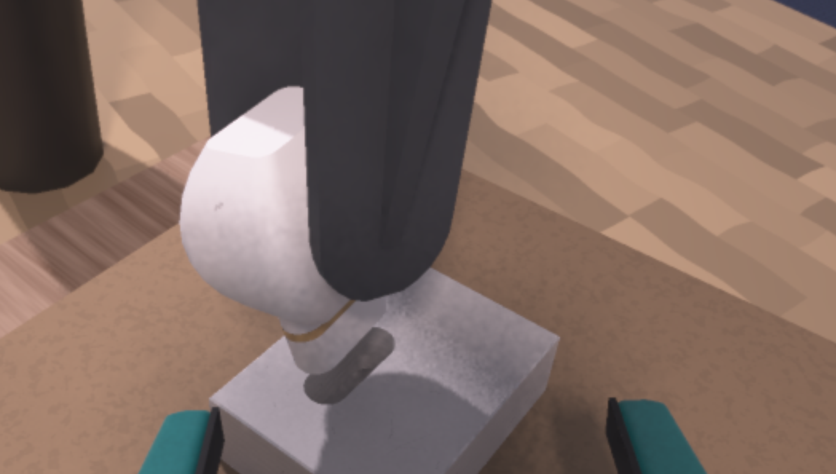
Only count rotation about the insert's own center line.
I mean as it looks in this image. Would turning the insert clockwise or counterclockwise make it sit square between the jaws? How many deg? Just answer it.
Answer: clockwise, 21 degrees

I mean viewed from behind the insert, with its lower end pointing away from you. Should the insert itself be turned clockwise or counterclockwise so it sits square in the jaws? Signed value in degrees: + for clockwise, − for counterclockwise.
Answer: 21

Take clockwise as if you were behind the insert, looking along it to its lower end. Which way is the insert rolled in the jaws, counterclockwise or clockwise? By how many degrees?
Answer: counterclockwise, 21 degrees
